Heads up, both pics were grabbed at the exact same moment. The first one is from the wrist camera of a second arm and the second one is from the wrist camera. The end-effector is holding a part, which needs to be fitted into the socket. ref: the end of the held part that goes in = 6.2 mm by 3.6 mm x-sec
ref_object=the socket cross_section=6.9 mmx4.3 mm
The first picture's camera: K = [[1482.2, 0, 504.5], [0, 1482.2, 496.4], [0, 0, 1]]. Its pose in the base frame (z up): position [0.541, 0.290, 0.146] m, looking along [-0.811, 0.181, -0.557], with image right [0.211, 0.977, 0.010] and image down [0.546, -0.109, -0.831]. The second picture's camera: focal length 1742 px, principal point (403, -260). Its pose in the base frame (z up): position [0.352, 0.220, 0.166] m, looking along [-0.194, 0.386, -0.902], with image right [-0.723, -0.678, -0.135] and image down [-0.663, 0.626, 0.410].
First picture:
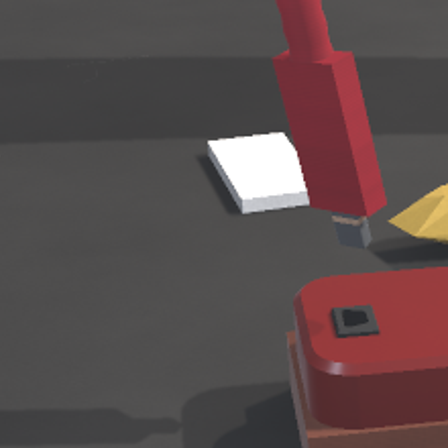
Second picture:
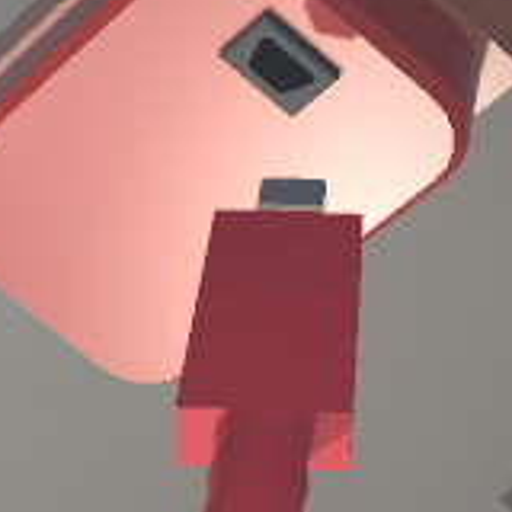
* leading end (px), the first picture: (357, 242)
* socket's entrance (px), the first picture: (354, 317)
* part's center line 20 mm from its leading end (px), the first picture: (331, 135)
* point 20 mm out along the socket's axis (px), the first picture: (349, 211)
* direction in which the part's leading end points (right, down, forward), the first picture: [0.16, 0.80, 0.57]
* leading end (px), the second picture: (293, 193)
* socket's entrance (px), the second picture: (278, 68)
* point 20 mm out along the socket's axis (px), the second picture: (232, 200)
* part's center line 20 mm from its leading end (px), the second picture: (277, 325)
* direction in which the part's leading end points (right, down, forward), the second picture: [0.01, -0.30, 0.95]
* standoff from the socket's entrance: 11.2 mm
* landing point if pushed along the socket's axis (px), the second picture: (315, 121)
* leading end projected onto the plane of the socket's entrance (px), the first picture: (360, 300)
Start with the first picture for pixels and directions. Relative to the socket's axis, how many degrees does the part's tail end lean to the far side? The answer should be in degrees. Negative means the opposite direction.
-0.7
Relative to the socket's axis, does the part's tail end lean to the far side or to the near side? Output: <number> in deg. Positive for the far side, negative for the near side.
-0.7
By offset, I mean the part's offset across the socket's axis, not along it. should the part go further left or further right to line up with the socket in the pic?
further left
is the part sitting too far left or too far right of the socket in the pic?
too far right
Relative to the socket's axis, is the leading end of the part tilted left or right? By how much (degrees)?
10.1° right
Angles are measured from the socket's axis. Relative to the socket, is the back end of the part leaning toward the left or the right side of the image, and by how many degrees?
Toward the left side, 10.1 degrees
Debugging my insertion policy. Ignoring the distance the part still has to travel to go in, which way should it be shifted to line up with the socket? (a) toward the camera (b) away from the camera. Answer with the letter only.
a
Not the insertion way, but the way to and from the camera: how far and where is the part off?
6.9 mm too far from the camera
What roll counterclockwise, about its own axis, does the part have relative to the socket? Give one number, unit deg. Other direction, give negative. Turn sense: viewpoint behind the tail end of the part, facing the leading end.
41.8
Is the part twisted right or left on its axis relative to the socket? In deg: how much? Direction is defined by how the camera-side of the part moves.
41.8° right
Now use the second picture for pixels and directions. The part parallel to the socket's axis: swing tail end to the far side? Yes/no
yes
